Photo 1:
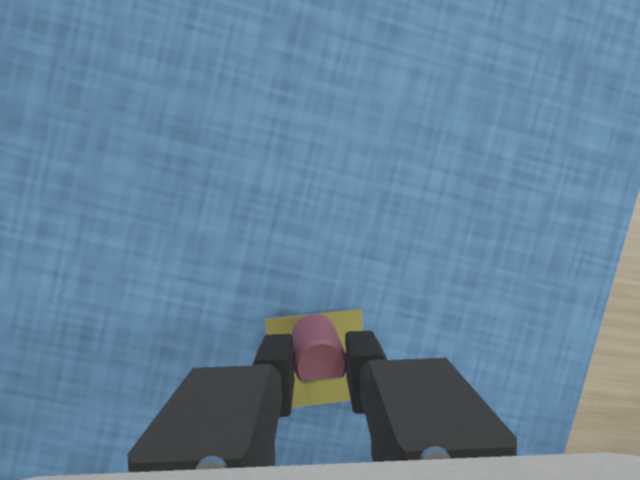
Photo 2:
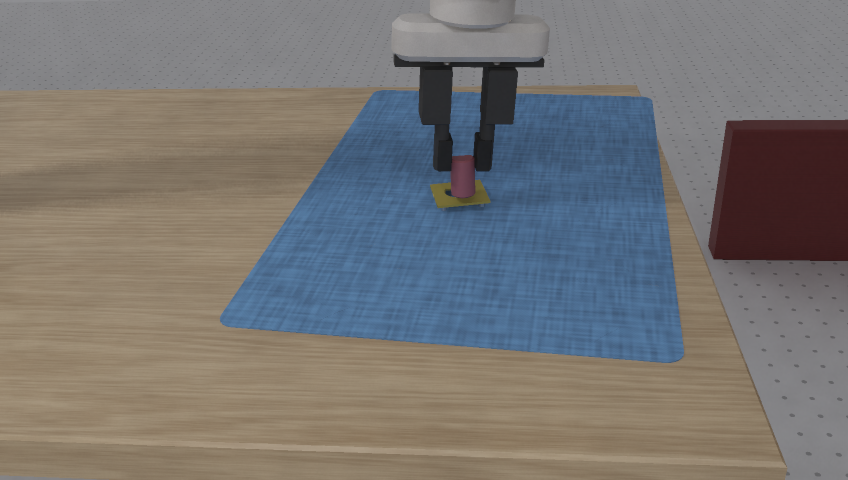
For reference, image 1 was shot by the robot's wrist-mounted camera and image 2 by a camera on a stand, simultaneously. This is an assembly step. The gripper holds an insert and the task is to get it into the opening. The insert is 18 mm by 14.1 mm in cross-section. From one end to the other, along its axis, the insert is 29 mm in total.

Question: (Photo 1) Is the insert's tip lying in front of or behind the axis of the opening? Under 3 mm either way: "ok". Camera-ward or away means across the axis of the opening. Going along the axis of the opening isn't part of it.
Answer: In front
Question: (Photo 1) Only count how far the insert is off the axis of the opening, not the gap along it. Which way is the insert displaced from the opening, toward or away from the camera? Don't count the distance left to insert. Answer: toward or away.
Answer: toward
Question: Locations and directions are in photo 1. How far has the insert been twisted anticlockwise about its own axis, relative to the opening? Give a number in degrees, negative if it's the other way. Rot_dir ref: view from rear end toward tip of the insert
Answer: -3
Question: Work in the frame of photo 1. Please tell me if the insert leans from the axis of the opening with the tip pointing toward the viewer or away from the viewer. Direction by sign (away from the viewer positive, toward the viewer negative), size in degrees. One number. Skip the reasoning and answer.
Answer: -4
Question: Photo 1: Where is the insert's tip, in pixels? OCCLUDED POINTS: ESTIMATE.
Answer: (313, 334)
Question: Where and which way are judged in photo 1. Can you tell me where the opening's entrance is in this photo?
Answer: (318, 366)
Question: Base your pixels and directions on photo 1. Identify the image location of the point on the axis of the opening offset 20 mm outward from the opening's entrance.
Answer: (323, 386)
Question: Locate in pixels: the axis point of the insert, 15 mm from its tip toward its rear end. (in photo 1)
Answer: (317, 349)
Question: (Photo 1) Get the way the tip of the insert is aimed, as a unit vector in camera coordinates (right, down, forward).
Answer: [-0.10, -0.14, 0.99]
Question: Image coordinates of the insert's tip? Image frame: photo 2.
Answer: (463, 194)
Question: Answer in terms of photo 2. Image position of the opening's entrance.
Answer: (458, 191)
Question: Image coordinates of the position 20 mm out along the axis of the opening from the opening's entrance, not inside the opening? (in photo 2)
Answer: (458, 167)
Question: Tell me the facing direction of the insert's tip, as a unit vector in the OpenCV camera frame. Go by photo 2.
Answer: [0.06, 0.90, 0.43]
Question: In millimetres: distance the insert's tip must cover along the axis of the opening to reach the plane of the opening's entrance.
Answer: 4.3 mm
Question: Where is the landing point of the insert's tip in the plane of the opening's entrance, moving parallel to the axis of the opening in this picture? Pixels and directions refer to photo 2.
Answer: (463, 199)
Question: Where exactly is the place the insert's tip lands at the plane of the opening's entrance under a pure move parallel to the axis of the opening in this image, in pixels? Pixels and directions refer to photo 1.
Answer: (313, 331)
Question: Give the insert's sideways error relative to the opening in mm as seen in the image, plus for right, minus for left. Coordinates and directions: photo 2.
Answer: +3.7 mm
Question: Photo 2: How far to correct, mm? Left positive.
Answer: 3.7 mm
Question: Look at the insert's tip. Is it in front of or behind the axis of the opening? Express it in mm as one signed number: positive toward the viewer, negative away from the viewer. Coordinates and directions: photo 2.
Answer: 14.5
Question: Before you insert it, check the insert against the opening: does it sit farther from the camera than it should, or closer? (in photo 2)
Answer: Closer
